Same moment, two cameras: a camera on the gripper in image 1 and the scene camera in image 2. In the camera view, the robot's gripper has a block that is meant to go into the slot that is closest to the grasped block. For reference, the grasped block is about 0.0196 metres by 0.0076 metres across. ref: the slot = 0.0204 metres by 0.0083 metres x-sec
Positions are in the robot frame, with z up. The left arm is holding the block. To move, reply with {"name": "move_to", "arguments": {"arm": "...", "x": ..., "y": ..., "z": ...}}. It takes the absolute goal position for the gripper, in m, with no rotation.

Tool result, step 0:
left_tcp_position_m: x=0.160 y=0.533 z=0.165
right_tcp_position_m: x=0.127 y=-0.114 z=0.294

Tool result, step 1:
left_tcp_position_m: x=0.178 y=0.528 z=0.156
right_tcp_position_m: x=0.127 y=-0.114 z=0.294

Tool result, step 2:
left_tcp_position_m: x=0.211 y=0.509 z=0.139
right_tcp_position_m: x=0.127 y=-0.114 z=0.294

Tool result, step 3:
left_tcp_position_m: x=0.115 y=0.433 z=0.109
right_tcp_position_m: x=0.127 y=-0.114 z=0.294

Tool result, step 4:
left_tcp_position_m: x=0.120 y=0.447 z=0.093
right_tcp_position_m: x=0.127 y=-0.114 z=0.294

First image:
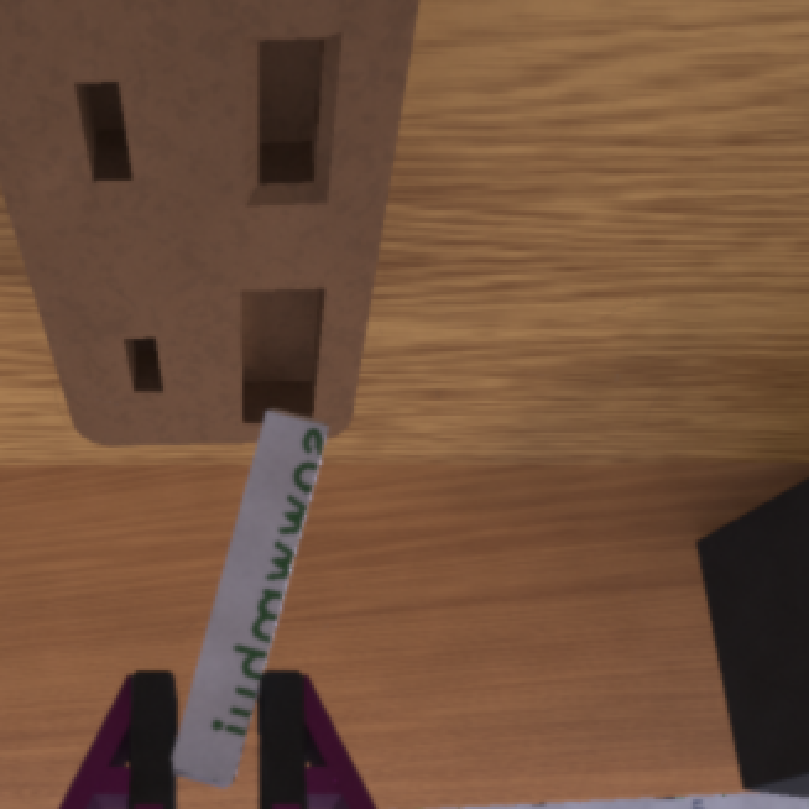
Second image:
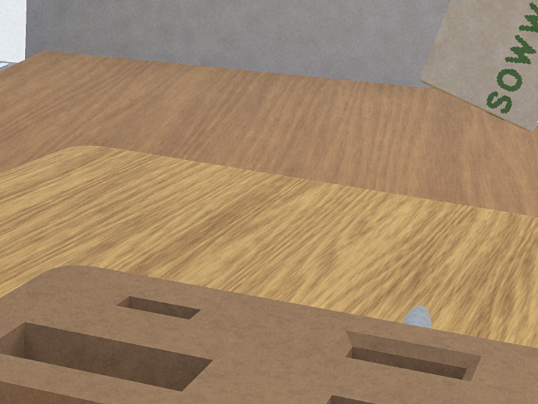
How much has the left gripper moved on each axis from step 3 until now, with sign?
x=0.005 y=0.014 z=-0.016
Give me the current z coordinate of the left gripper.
0.093
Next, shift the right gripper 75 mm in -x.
{"name": "move_to", "arguments": {"arm": "right", "x": 0.052, "y": -0.114, "z": 0.294}}
